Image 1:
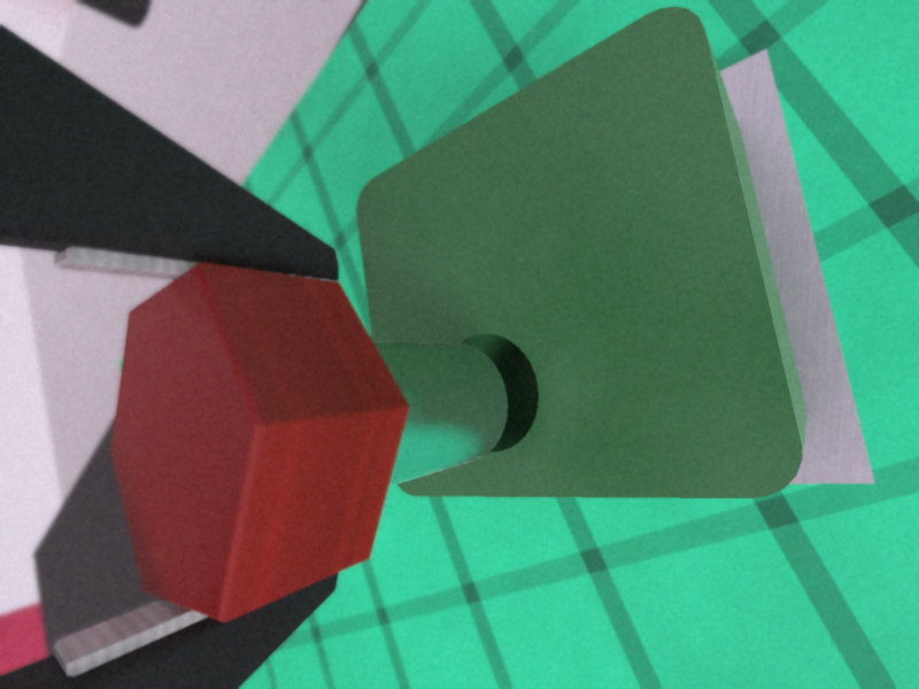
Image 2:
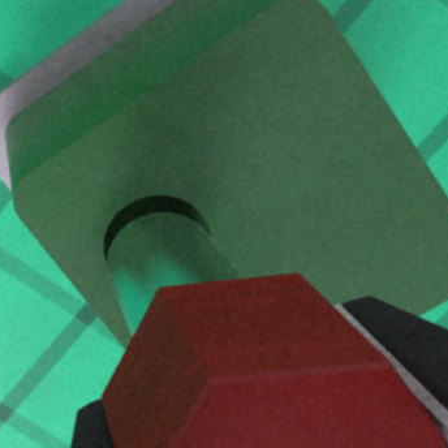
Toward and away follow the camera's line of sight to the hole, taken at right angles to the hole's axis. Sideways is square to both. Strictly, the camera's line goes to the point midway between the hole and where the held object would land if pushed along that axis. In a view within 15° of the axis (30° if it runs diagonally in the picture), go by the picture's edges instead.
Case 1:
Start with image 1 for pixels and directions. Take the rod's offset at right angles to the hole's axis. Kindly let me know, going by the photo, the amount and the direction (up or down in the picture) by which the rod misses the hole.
Down, 1.0 mm
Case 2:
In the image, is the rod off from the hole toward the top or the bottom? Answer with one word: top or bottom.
bottom
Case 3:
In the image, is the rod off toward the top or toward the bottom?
Bottom
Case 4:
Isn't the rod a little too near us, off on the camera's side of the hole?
No
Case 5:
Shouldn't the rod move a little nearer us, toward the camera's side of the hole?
Yes
